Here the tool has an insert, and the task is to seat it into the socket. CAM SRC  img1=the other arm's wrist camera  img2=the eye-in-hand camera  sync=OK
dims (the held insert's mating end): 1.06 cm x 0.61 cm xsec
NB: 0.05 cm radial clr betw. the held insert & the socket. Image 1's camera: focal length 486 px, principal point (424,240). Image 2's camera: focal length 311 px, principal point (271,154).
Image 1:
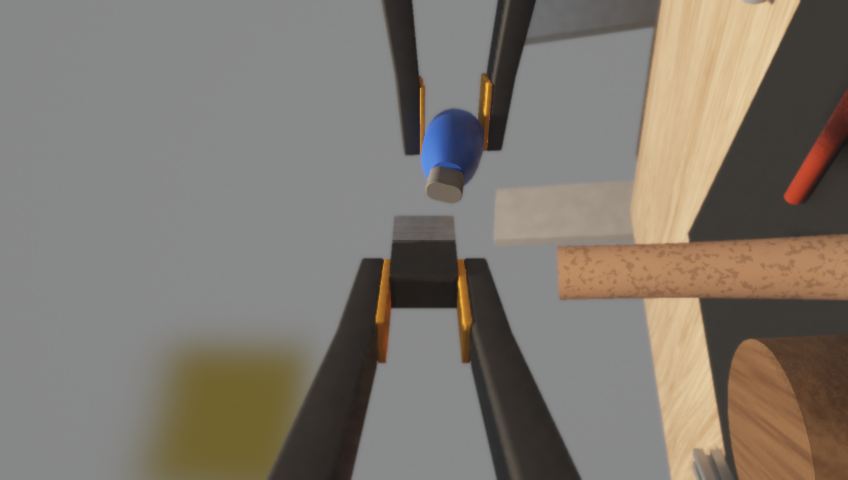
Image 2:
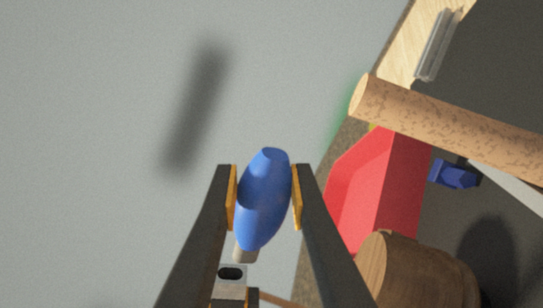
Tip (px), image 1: (443,193)
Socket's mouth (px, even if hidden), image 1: (423,232)
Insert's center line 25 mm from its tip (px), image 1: (451,153)
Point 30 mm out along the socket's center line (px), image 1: (423,175)
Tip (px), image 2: (244,258)
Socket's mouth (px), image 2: (230,273)
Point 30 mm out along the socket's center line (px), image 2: (234,222)
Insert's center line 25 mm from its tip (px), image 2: (258,212)
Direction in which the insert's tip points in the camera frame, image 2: [-0.25, 0.85, 0.46]
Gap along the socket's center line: 14 mm
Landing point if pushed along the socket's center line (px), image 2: (242,280)
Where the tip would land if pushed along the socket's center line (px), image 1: (445,221)
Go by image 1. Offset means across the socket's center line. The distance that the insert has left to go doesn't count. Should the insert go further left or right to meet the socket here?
left
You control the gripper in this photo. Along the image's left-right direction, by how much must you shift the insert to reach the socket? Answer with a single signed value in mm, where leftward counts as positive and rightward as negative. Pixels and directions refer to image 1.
+6 mm
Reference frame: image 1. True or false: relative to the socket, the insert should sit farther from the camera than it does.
True
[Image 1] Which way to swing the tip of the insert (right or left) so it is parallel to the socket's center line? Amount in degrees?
7.6° right
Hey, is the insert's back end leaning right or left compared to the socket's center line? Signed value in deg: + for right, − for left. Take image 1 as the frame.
+7.6
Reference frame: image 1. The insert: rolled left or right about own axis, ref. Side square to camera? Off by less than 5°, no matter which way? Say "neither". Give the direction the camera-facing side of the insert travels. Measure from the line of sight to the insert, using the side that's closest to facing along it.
neither
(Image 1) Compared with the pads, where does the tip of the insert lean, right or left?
Left
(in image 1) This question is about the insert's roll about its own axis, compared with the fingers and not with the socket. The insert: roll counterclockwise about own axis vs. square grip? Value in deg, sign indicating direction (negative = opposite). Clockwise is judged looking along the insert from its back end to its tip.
+10.9
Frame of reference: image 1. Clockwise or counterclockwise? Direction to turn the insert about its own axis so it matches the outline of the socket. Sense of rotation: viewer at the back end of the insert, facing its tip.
Clockwise
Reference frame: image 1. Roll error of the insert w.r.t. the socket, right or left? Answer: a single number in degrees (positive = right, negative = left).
+10.7
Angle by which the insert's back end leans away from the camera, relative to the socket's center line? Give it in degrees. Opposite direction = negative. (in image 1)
+1.2
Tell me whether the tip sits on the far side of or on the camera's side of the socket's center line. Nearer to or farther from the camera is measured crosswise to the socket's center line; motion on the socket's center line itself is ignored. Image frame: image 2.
Camera's side
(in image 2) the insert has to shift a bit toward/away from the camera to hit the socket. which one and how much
away, 3 mm
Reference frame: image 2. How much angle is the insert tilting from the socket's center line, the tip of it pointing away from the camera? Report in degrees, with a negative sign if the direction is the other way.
-0.9
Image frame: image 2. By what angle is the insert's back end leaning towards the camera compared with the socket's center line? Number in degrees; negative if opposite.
-0.9
